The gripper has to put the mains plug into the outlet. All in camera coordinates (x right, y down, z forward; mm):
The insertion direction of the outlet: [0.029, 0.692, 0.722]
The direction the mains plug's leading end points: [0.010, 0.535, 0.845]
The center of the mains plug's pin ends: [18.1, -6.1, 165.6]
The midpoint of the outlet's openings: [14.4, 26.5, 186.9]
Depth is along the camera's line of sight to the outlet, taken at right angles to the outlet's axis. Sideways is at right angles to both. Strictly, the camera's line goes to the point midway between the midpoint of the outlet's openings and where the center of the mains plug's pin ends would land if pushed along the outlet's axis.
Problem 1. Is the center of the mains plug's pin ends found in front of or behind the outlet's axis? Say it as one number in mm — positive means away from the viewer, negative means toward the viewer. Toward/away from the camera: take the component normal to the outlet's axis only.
9
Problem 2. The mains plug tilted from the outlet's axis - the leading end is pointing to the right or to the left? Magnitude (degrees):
2.3° left
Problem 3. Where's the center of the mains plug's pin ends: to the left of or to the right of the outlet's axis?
right
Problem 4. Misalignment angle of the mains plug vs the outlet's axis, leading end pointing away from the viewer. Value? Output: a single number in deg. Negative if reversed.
11.3
